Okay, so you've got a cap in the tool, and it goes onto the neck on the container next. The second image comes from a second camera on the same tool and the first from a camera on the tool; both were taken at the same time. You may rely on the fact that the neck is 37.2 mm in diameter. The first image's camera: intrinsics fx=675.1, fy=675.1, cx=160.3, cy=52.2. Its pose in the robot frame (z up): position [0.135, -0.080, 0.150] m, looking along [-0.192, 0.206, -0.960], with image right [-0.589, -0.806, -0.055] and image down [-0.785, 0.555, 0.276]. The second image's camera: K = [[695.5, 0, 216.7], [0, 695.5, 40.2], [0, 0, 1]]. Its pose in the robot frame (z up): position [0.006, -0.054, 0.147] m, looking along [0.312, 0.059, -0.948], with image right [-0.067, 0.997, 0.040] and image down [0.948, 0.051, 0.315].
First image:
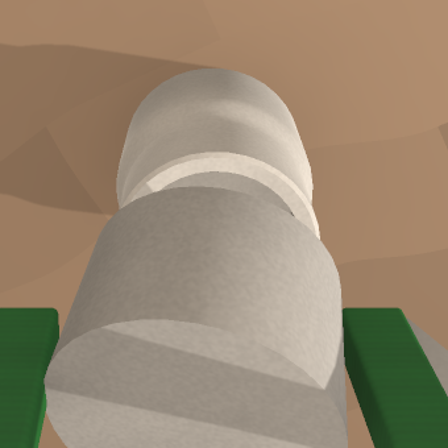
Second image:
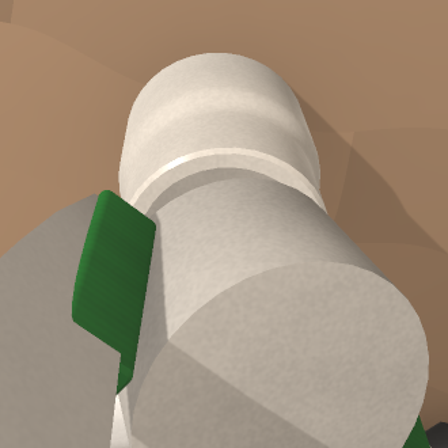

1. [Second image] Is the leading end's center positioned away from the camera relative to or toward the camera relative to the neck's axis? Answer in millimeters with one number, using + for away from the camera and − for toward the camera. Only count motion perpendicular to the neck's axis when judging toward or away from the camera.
+1.2

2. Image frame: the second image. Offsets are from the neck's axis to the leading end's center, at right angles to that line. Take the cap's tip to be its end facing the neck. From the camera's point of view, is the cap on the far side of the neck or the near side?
The far side

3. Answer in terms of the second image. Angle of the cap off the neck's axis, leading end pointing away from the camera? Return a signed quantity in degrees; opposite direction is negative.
+3
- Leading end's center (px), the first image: [213, 282]
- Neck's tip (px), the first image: [216, 248]
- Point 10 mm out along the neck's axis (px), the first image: [217, 282]
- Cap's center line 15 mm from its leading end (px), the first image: [199, 362]
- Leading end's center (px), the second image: [229, 294]
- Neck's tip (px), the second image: [225, 245]
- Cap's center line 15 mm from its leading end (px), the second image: [262, 356]
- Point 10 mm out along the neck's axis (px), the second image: [228, 282]
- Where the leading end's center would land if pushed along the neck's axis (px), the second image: [225, 251]
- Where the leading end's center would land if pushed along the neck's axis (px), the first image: [211, 244]

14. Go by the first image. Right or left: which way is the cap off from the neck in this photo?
It's off to the left.

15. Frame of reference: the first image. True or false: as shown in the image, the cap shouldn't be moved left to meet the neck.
True
